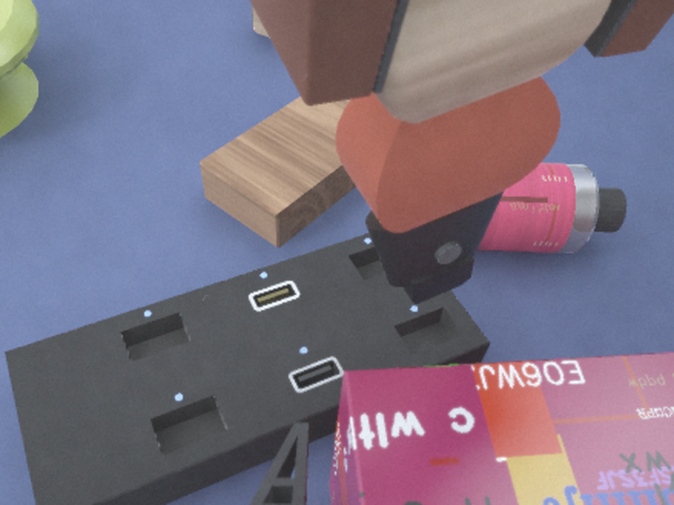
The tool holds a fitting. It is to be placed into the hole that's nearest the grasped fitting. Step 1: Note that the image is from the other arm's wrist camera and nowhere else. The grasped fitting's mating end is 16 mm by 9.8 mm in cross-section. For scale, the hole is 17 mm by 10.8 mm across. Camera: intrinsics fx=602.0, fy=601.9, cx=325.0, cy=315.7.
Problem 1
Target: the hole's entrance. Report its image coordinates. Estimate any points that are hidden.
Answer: (428, 330)

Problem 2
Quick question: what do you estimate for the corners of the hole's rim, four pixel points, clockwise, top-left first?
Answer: (393, 326), (443, 307), (463, 334), (412, 355)

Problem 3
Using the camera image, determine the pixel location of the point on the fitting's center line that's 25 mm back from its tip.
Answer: (437, 218)

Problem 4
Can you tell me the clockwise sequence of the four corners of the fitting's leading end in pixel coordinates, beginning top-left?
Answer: (402, 282), (445, 263), (461, 285), (416, 304)

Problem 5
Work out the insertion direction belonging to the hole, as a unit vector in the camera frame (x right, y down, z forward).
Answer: [-0.04, 0.58, 0.81]

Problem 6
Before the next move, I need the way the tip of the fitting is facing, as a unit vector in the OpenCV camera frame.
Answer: [0.10, 0.53, 0.85]

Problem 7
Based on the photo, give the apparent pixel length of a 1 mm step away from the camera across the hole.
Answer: 2.8

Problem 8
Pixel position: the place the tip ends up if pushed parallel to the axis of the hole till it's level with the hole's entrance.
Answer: (416, 336)

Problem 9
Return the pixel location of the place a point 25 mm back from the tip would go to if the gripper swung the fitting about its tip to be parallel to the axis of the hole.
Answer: (452, 212)

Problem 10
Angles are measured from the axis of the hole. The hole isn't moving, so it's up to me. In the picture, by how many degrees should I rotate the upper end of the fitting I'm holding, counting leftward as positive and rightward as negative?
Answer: -6°

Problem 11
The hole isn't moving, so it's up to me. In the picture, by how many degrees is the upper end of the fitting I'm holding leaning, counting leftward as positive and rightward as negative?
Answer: 6°

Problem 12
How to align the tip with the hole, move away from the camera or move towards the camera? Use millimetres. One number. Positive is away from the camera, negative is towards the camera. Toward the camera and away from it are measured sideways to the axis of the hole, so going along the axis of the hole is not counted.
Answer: 3.3

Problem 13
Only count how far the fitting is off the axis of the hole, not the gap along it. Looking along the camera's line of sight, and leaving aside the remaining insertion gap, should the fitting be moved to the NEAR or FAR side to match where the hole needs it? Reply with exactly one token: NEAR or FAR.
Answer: FAR

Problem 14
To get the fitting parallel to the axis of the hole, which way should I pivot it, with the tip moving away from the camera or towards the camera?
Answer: Towards

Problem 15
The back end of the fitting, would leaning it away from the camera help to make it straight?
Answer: Yes

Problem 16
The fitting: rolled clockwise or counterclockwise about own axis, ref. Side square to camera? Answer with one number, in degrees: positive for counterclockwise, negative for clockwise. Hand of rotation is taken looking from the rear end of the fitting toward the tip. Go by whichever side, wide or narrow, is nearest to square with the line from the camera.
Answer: 33
